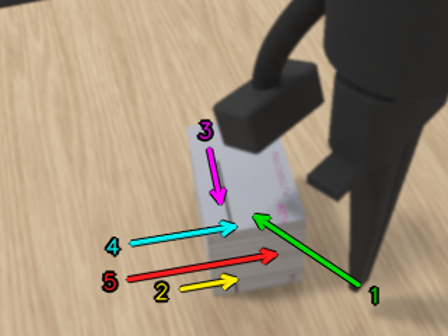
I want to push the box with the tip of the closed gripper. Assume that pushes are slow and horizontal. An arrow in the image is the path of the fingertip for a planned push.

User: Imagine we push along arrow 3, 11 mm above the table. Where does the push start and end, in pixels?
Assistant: From [209, 149] to [220, 201]

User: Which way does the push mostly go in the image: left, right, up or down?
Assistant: down

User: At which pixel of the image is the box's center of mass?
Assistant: [243, 203]

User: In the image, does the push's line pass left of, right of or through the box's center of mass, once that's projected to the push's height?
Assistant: Left of it

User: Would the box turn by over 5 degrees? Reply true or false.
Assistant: true
